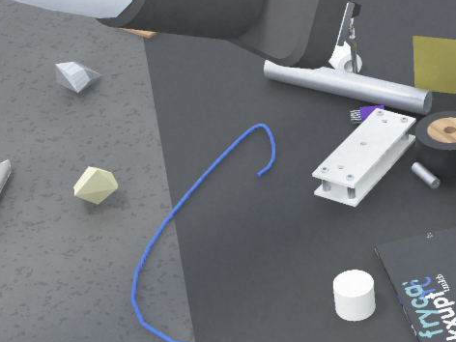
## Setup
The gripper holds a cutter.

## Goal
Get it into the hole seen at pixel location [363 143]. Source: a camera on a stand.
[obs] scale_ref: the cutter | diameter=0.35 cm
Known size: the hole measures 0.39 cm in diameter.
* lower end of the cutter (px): [355, 72]
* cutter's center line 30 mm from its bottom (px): [351, 27]
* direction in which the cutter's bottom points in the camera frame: [0.02, 0.74, 0.67]
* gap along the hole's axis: 36.8 mm
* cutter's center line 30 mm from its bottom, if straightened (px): [351, 28]
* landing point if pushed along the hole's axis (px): [359, 123]
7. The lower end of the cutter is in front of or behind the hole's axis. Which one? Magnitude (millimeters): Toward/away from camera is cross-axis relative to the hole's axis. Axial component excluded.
behind, 22.0 mm
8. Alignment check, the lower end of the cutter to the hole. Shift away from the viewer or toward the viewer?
toward
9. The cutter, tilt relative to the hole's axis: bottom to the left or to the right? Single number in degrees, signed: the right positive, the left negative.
0
